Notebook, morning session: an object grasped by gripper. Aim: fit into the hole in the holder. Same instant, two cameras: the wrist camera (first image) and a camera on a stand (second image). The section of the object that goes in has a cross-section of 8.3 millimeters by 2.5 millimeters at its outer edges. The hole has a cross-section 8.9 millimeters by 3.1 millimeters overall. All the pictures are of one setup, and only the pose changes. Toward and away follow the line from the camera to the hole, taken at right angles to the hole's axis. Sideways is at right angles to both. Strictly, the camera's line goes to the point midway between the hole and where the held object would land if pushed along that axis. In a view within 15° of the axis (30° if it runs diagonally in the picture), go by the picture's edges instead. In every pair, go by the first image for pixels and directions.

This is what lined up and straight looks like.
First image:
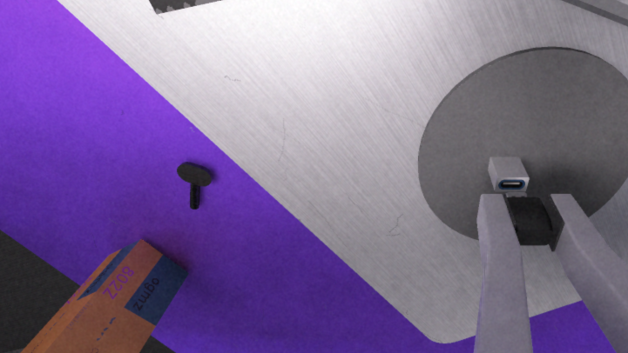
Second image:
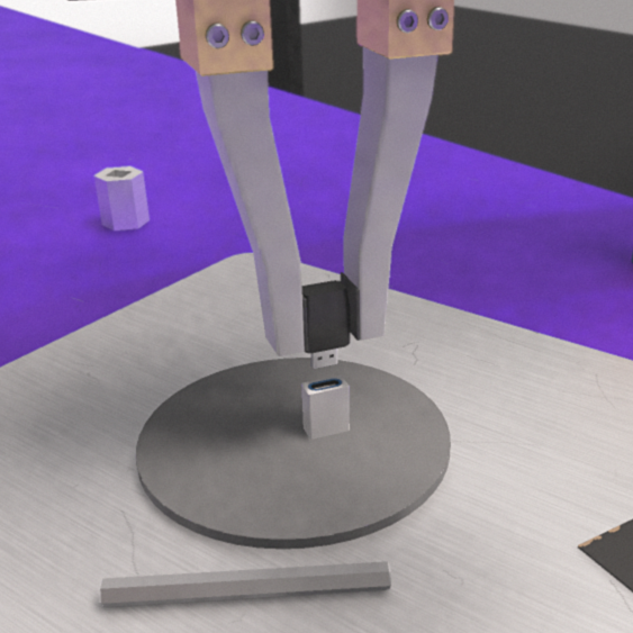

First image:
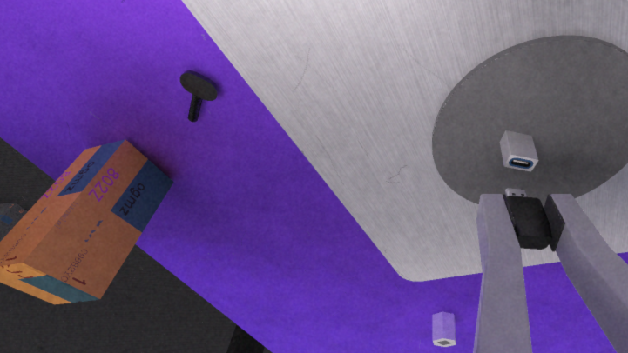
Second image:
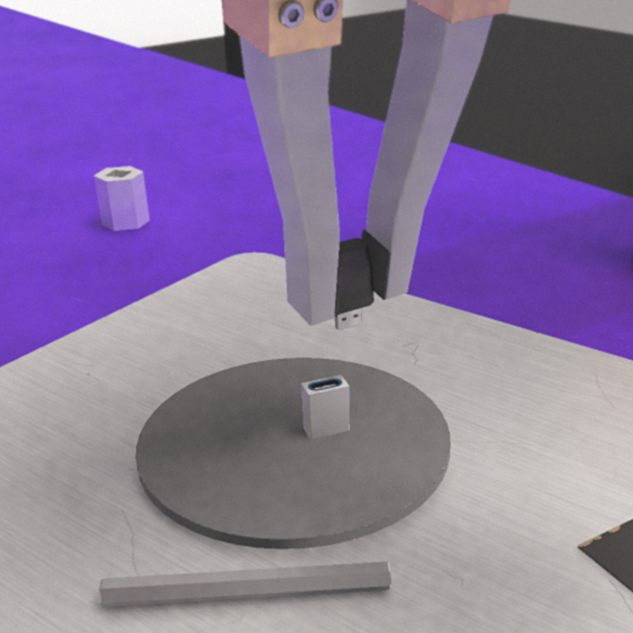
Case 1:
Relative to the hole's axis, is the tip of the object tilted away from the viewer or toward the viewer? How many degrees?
0°

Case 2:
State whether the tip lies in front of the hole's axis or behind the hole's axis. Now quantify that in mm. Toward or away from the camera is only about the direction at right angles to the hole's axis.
In front, 5.8 mm

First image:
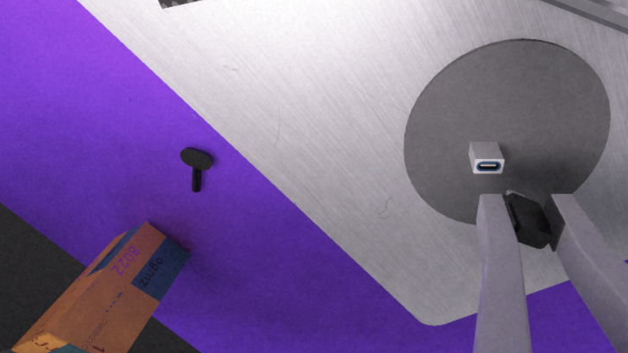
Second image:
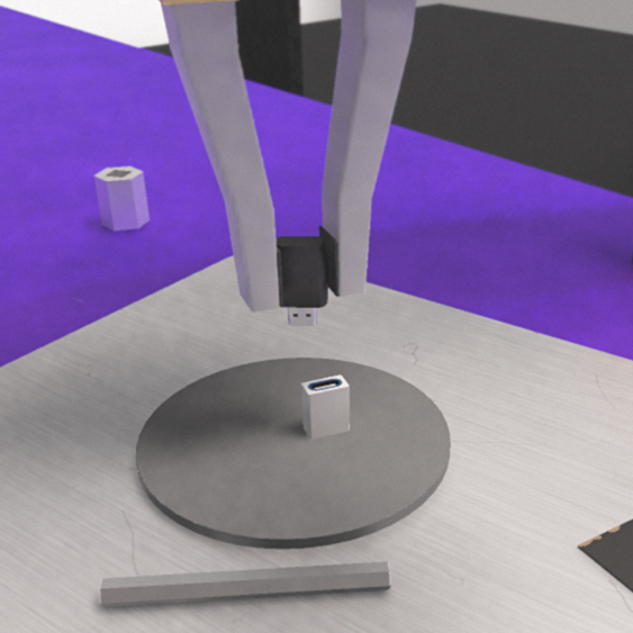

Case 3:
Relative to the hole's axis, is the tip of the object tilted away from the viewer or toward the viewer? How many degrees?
0°

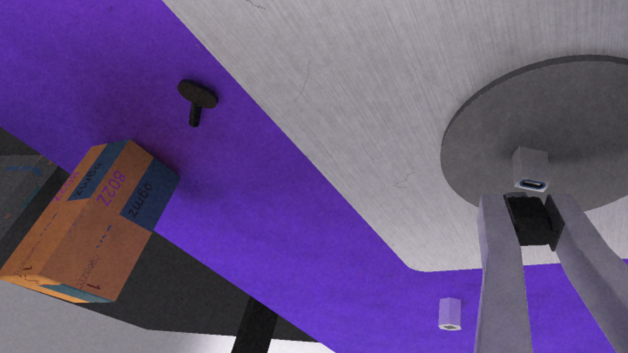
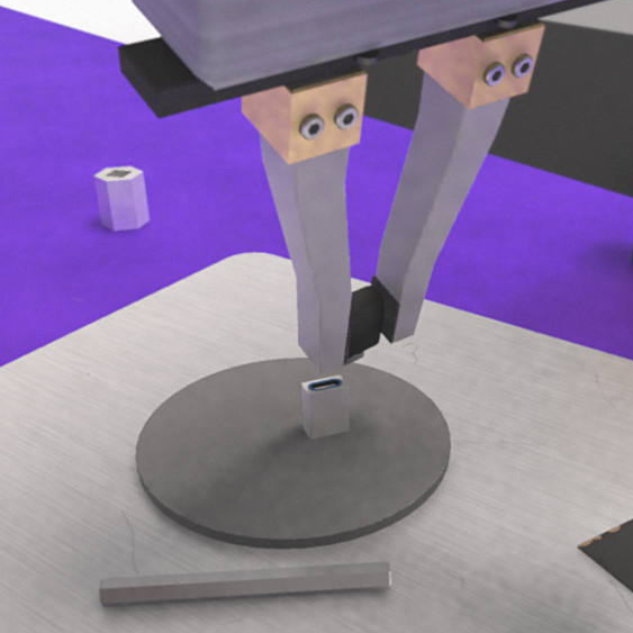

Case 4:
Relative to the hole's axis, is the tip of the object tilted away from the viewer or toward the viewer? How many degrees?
Away, 17°

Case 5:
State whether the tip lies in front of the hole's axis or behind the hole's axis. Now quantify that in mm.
In front, 4.9 mm

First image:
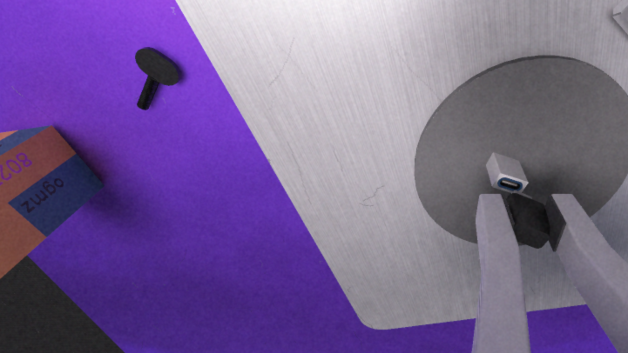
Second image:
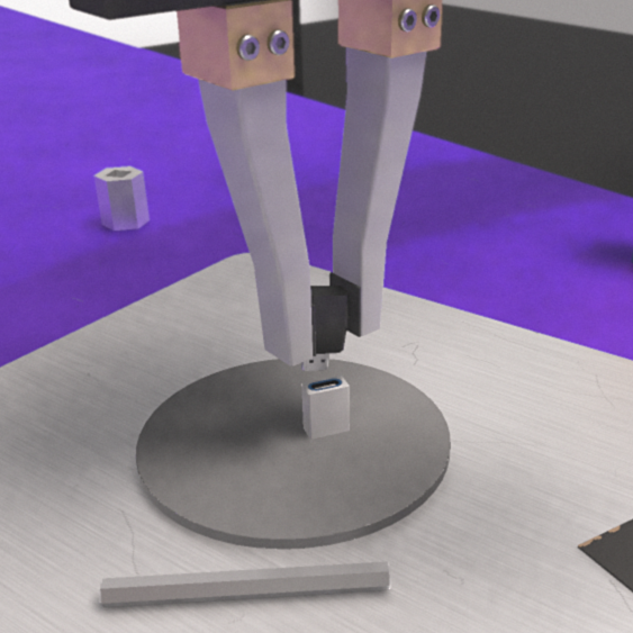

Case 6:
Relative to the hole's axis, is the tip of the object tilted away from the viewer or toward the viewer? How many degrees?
Away, 7°

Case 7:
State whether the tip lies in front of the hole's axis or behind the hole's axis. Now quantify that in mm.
Behind, 2.1 mm
